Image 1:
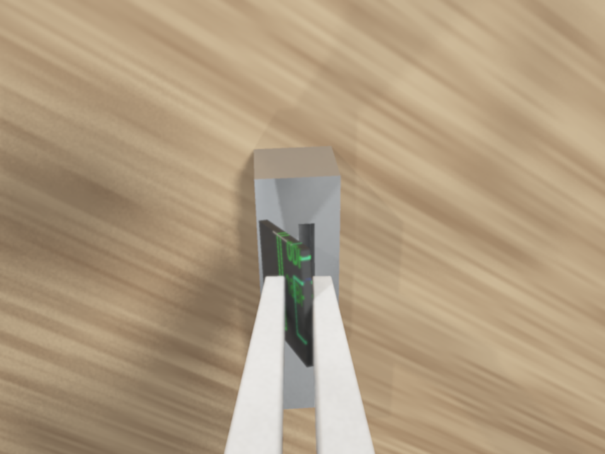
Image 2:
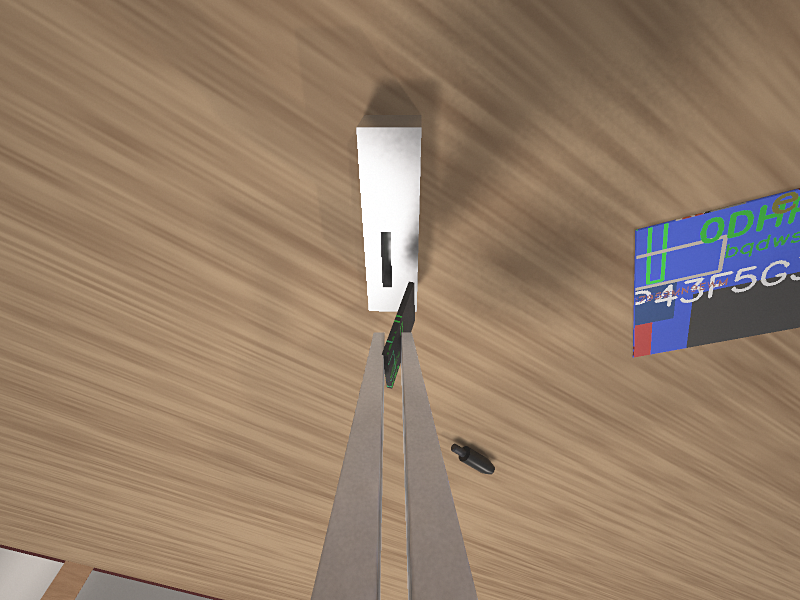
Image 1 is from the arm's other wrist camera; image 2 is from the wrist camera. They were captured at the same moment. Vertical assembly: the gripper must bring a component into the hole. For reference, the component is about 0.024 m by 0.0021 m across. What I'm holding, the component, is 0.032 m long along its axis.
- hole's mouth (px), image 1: (307, 266)
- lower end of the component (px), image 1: (266, 268)
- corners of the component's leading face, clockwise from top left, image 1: (258, 220), (267, 219), (273, 315), (265, 316)
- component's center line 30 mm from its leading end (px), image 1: (305, 306)
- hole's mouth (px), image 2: (386, 260)
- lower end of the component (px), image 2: (412, 301)
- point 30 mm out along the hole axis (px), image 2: (380, 304)
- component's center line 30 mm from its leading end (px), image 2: (388, 368)
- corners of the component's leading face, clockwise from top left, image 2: (408, 281), (414, 282), (415, 320), (410, 319)
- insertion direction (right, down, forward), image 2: [0.06, -0.59, 0.80]
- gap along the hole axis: 15.1 mm
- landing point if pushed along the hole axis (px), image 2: (412, 280)
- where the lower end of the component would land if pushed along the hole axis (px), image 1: (264, 238)
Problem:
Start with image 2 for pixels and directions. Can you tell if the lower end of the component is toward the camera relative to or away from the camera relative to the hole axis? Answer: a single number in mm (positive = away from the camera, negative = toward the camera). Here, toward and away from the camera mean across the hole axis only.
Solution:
+8.4
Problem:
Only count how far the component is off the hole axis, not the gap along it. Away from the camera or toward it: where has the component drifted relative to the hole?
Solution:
Away from it
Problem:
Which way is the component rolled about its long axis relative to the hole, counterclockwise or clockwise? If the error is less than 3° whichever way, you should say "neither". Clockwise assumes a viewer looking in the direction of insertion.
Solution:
neither
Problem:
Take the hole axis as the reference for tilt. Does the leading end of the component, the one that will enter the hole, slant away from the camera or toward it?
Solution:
toward
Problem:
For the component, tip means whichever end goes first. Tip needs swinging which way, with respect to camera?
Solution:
Away from the camera.
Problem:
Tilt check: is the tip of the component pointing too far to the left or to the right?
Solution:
right
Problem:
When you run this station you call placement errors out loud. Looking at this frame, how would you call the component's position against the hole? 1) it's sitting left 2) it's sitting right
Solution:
2
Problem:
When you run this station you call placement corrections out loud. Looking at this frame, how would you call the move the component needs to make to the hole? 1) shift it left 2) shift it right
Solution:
1
